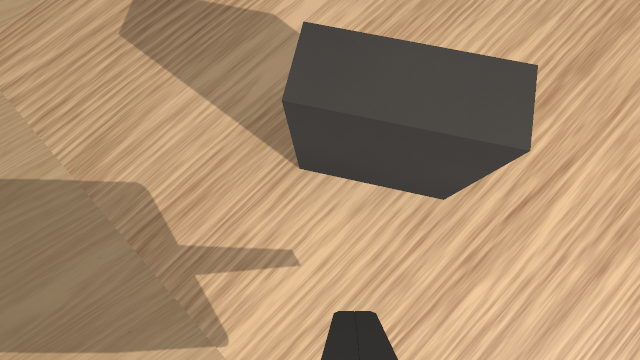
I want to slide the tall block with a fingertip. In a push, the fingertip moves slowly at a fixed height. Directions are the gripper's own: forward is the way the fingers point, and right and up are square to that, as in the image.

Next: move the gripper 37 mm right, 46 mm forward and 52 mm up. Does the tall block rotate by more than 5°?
Yes.
